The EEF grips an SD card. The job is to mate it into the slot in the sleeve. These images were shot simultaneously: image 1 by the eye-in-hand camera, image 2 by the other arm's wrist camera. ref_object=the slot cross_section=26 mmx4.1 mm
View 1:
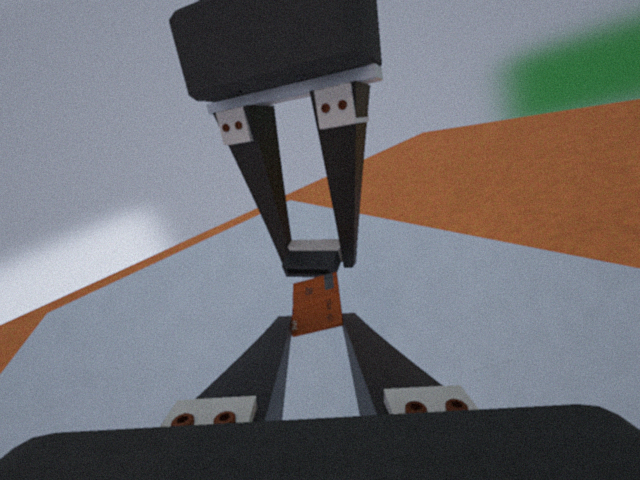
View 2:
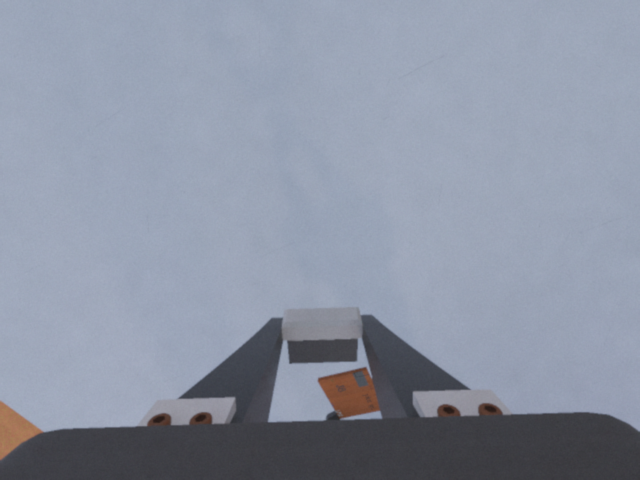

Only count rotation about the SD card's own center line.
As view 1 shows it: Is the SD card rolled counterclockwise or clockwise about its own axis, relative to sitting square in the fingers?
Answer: Counterclockwise
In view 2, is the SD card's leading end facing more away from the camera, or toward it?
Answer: Toward
